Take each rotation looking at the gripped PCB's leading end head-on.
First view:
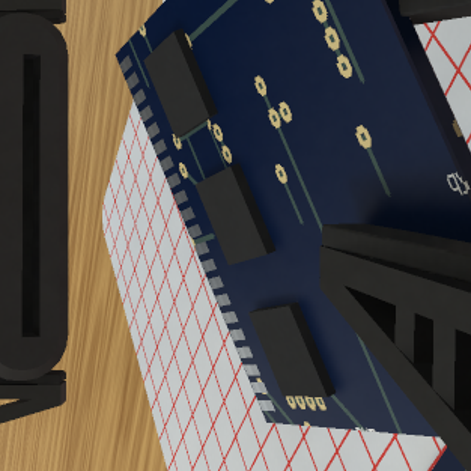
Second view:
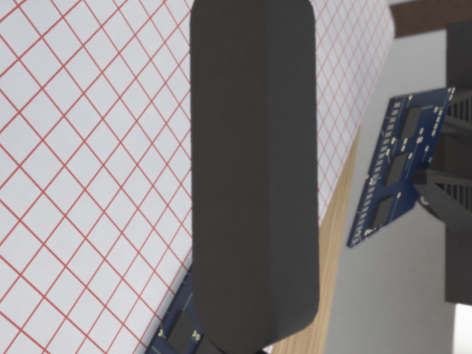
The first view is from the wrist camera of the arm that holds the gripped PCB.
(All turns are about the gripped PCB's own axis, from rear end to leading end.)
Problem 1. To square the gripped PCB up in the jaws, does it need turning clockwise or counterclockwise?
Counterclockwise
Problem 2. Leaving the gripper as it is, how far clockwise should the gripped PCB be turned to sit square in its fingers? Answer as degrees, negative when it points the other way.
-20
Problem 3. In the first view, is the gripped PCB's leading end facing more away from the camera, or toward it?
Away
